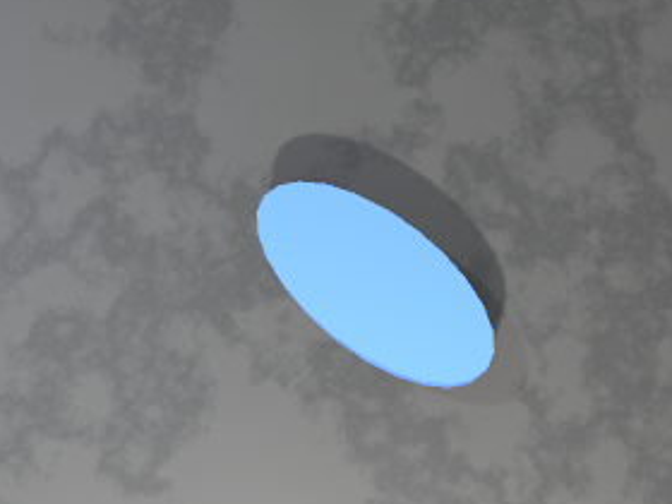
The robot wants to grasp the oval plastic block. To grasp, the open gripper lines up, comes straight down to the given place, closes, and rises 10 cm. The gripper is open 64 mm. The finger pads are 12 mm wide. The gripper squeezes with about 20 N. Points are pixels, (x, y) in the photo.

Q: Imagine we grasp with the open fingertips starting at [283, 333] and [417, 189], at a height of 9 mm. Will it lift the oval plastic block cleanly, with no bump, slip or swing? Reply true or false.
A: true
